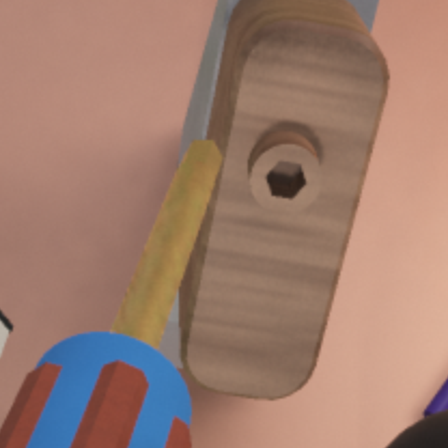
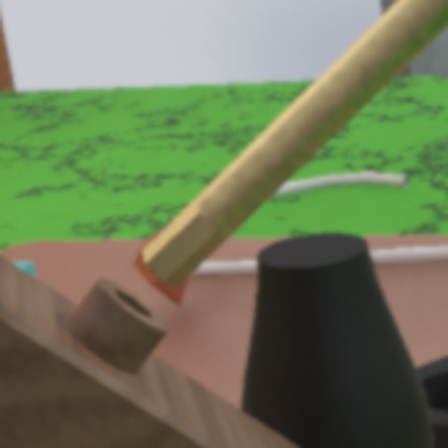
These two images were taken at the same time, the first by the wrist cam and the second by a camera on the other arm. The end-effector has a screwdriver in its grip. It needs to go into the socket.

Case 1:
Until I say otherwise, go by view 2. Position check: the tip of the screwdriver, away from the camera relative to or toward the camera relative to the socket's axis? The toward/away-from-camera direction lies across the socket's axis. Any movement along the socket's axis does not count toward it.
Toward

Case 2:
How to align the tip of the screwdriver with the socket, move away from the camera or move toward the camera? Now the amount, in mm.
Away, 16.1 mm

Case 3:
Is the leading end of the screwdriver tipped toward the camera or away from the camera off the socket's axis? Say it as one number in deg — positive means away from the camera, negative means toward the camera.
7

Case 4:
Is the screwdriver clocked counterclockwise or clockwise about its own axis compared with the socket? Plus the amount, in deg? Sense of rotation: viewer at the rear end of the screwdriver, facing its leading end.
Counterclockwise, 10°
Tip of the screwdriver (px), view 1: [203, 155]
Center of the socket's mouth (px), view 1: [286, 180]
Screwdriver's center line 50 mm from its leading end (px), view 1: [149, 300]
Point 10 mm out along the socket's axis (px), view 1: [291, 199]
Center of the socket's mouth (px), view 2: [134, 304]
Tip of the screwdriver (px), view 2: [157, 271]
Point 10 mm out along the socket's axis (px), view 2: [175, 247]
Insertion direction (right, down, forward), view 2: [-0.60, 0.79, 0.12]
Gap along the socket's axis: 8.4 mm
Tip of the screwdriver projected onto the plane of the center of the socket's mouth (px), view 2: [119, 323]
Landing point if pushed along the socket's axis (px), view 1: [202, 140]

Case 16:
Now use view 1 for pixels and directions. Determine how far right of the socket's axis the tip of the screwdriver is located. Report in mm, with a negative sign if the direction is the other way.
-12.8

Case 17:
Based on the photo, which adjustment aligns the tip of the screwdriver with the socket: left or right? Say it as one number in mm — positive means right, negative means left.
12.8

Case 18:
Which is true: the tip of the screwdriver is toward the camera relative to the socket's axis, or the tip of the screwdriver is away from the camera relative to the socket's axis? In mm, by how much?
Toward, 9.7 mm
